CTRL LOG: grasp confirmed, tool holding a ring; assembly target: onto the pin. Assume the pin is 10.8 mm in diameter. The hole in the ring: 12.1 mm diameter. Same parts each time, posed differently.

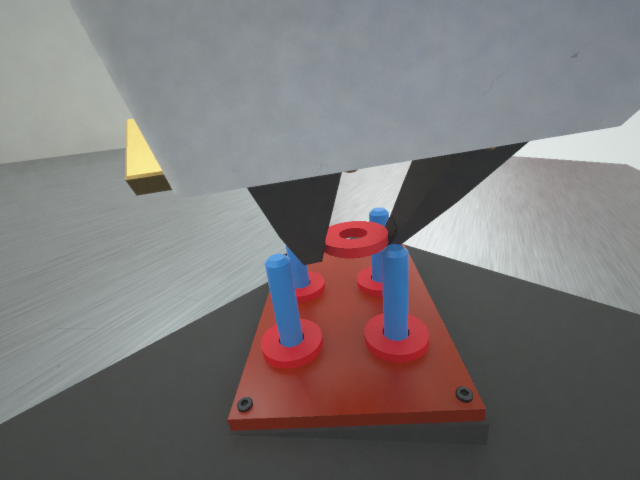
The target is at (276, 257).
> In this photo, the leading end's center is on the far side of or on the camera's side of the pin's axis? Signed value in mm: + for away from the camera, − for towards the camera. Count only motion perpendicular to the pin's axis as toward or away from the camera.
+4.0
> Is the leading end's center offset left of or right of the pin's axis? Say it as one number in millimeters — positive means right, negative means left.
+33.1

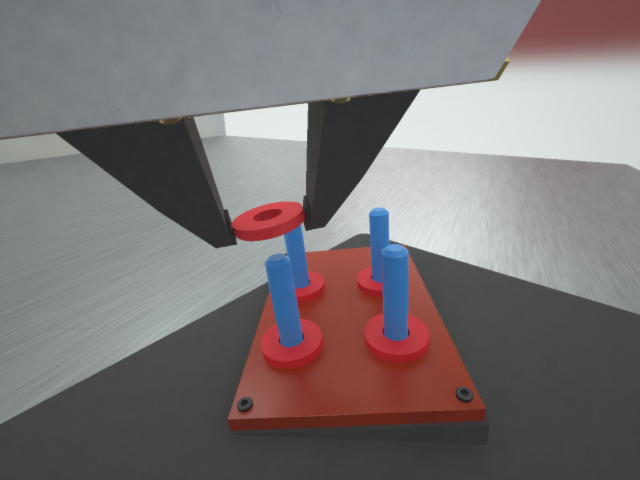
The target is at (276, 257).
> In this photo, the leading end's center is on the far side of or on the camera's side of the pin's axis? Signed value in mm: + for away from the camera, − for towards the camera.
+2.4
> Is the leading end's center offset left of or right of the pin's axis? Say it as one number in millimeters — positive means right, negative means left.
-0.1

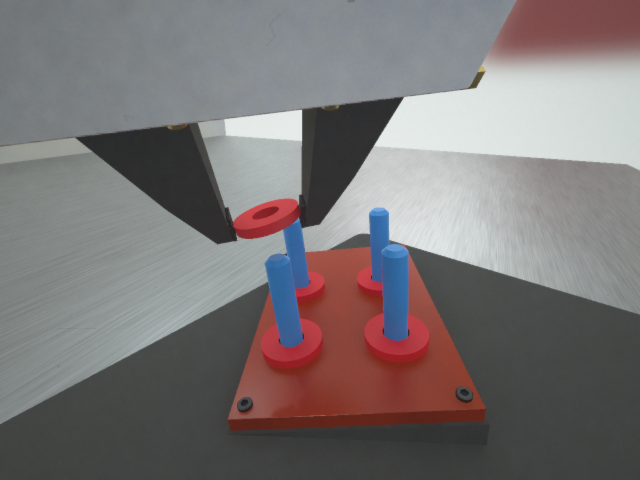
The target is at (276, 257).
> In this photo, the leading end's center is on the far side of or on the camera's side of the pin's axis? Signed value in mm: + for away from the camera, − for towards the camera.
+10.0
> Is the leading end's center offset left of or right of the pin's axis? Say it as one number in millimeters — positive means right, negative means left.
-0.5

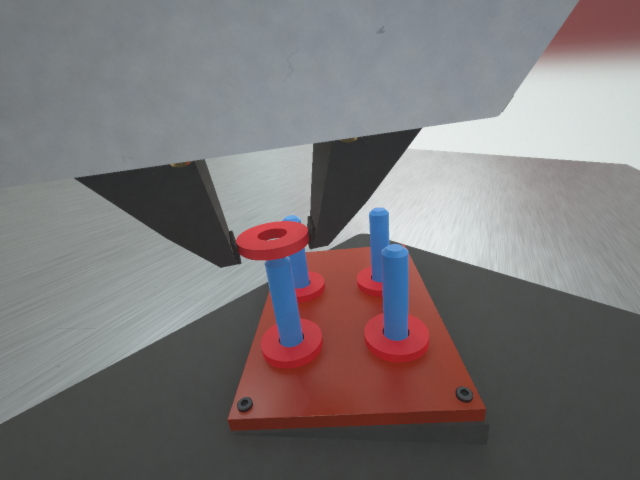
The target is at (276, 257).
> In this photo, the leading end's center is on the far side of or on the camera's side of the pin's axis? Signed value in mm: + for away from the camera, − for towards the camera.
0.0
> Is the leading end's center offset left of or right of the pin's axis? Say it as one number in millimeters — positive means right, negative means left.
0.0

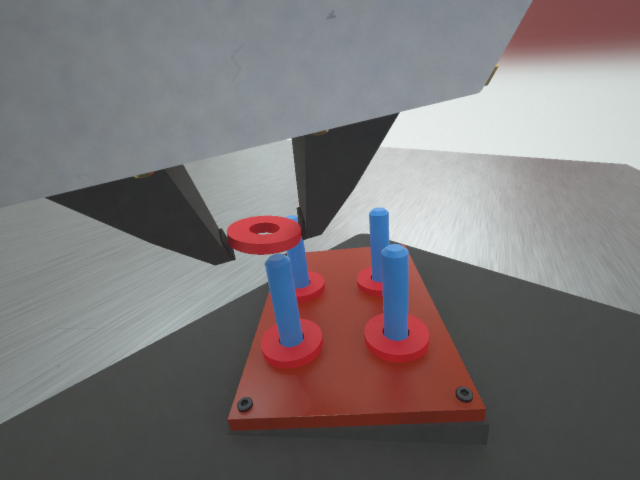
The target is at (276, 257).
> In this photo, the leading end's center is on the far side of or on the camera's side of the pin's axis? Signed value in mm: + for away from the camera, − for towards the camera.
-0.1
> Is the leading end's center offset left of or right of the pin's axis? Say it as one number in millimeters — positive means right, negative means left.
-3.2

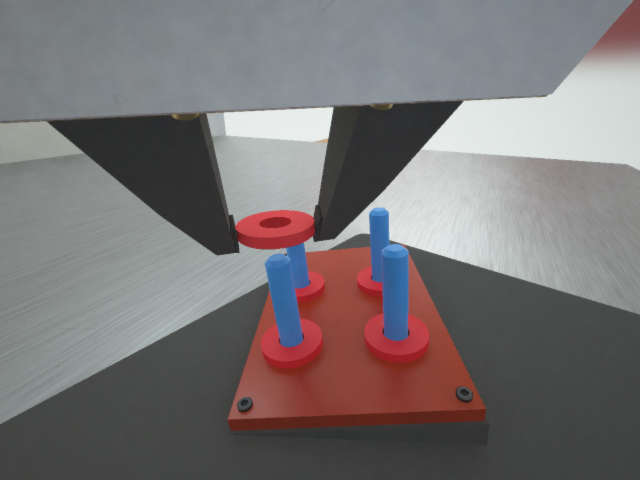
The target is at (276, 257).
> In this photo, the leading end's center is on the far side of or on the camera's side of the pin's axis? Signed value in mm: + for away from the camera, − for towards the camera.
-8.0
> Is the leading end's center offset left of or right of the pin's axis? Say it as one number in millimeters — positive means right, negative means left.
+1.7

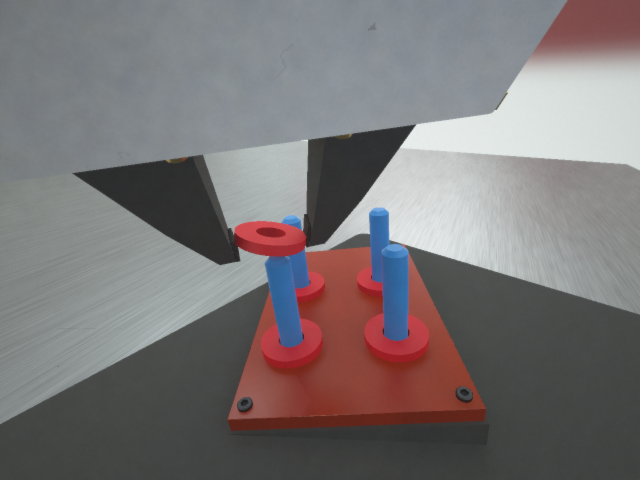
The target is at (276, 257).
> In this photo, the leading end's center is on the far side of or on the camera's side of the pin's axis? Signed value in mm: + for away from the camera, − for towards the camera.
+1.2
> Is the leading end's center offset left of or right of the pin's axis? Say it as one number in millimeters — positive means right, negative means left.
-1.5
